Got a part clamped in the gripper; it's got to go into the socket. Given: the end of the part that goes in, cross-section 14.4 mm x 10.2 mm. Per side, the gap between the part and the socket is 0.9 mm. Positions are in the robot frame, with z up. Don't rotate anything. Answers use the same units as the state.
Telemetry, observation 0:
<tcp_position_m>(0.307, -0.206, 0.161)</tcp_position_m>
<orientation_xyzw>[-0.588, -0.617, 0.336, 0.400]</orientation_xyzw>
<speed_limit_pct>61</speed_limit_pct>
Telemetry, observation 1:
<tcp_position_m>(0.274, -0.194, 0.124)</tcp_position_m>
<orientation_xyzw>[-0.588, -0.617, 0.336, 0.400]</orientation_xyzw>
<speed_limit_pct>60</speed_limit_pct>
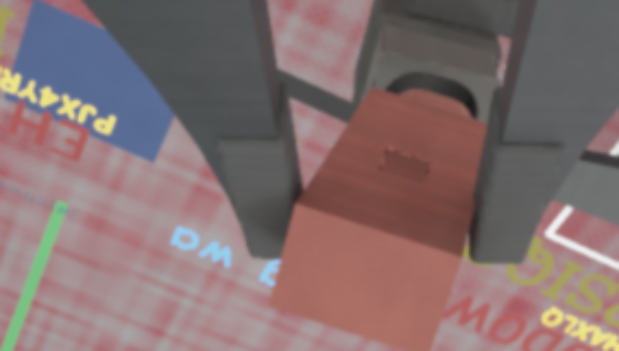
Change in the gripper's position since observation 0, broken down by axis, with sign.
(-0.033, 0.012, -0.037)
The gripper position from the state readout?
(0.274, -0.194, 0.124)
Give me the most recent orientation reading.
[-0.588, -0.617, 0.336, 0.400]
